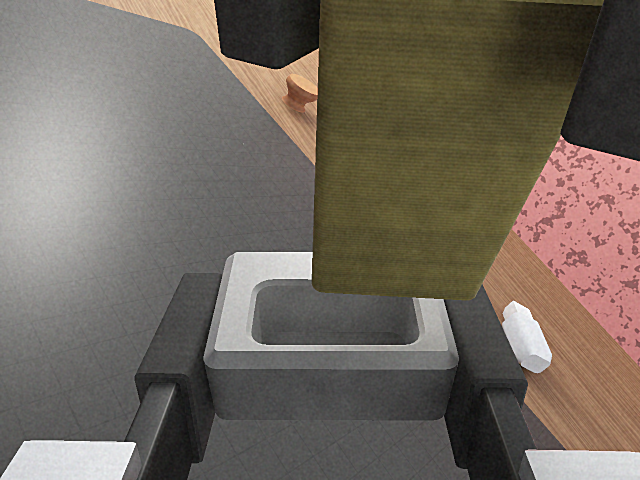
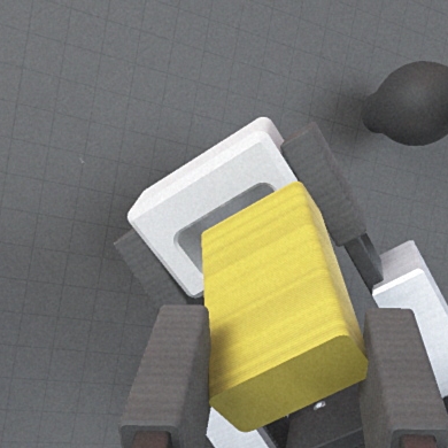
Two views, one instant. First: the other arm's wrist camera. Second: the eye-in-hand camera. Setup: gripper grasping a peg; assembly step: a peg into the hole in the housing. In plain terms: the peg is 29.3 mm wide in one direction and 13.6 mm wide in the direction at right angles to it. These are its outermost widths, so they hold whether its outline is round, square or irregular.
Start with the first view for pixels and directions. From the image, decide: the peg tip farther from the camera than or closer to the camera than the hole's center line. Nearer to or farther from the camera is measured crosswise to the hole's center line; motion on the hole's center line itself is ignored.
farther
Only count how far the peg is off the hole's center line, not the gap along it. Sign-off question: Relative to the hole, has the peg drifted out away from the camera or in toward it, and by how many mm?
Out away from the camera, 2.5 mm
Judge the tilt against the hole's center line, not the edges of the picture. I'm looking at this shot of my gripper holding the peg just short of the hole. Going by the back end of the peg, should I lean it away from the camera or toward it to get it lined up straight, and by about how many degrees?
Away from the camera, 14.5°
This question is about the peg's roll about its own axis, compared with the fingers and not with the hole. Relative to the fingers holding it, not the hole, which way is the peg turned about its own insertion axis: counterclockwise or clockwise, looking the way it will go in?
Counterclockwise
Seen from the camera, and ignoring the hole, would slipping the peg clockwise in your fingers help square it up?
Yes
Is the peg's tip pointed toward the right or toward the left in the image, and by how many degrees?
Toward the left, 3.5°
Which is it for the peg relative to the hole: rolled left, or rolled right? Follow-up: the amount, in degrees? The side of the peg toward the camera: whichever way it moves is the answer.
2.2 degrees left
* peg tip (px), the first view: [392, 264]
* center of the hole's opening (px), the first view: [334, 309]
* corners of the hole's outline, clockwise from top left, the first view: [257, 282], [410, 282], [422, 341], [248, 341]
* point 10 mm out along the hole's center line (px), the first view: [335, 271]
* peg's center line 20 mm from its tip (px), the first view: [412, 189]
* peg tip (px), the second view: [261, 226]
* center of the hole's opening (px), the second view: [234, 233]
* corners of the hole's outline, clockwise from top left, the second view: [172, 238], [267, 181], [298, 228], [205, 280]
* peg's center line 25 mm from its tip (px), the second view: [273, 289]
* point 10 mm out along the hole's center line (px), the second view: [230, 248]
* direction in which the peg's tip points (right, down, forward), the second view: [-0.14, -0.63, 0.76]
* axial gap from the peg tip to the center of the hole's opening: 10.4 mm
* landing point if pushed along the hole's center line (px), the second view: [263, 210]
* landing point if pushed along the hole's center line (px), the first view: [388, 304]
